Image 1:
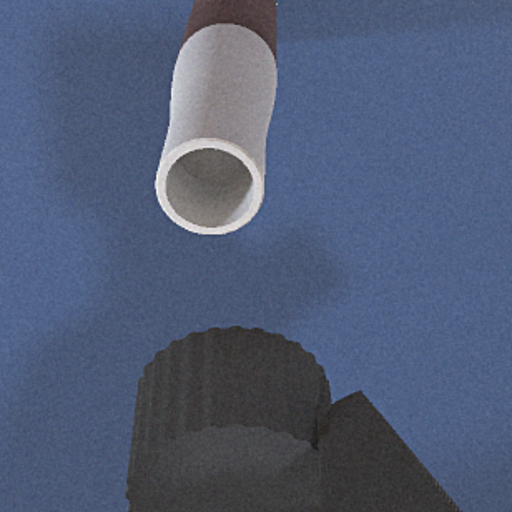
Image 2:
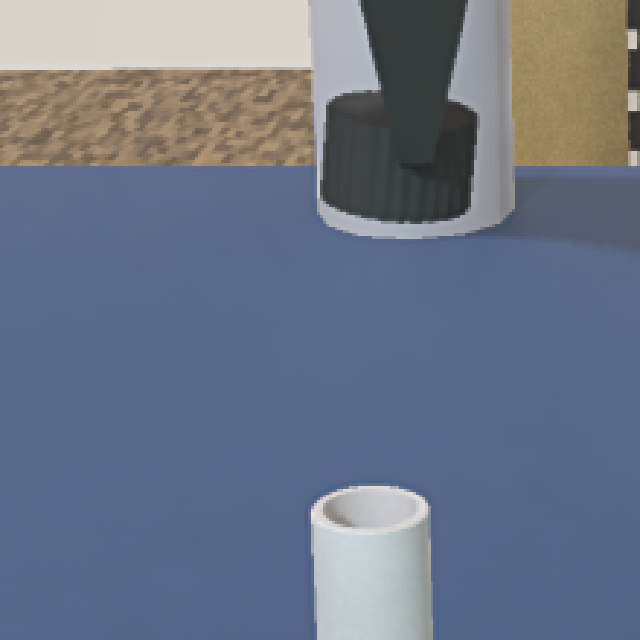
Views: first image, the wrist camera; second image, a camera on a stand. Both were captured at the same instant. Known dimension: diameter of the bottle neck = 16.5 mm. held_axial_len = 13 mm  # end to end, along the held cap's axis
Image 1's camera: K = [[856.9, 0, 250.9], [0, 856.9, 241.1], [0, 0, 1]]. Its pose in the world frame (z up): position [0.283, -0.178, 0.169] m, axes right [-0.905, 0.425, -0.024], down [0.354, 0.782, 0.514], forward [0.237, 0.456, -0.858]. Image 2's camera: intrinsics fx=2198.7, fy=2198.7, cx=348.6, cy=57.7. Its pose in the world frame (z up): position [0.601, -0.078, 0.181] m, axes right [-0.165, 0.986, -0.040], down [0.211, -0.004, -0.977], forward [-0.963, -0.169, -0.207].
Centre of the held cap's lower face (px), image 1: (233, 396)
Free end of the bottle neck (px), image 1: (209, 188)
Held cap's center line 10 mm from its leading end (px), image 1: (234, 472)
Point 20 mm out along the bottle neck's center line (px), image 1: (199, 259)
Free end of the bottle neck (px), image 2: (370, 508)
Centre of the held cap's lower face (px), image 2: (395, 200)
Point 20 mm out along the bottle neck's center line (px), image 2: (364, 373)
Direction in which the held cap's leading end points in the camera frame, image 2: [-0.08, 0.97, 0.23]
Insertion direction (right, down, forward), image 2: [0.04, 0.98, 0.21]
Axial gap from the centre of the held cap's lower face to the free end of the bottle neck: 43.9 mm
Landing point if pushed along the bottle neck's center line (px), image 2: (406, 498)
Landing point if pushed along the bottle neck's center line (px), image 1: (245, 204)

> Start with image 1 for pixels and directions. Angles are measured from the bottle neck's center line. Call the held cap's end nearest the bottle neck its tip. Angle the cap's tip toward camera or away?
away

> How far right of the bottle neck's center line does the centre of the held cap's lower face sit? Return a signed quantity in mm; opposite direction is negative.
5.6

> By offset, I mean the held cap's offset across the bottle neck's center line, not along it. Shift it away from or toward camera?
Toward

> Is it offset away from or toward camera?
Away

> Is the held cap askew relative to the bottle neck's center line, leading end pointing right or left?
Left

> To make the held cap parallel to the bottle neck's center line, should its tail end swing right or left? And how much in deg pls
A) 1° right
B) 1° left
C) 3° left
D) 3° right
C
